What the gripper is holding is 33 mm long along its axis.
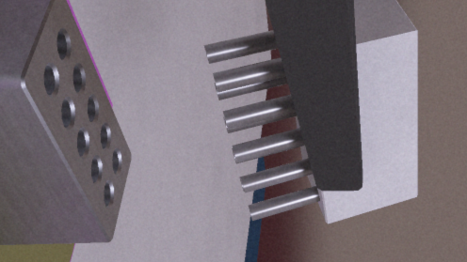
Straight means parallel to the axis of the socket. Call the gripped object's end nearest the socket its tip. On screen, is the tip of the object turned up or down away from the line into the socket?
down

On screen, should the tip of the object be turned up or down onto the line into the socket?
up

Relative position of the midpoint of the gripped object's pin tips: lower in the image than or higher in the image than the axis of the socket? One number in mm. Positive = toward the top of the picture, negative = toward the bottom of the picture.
-2.7

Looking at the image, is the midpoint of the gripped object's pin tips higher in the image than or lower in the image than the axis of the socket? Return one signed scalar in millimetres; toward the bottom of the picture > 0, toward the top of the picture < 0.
2.7

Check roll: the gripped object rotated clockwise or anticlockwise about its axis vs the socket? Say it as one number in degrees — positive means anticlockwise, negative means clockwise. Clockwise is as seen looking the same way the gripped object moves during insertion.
-8

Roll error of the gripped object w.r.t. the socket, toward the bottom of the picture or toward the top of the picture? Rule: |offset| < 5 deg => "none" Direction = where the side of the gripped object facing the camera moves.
up

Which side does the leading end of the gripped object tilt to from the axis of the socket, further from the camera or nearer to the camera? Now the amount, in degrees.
11 deg nearer

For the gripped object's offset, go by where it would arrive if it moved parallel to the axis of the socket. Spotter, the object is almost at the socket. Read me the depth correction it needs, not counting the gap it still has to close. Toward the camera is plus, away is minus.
-4.2 mm

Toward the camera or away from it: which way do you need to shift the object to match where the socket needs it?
Away

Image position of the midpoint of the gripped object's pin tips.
(229, 139)

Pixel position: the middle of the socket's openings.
(88, 125)

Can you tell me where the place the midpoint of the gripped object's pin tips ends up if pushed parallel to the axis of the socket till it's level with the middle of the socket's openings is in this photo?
(79, 141)
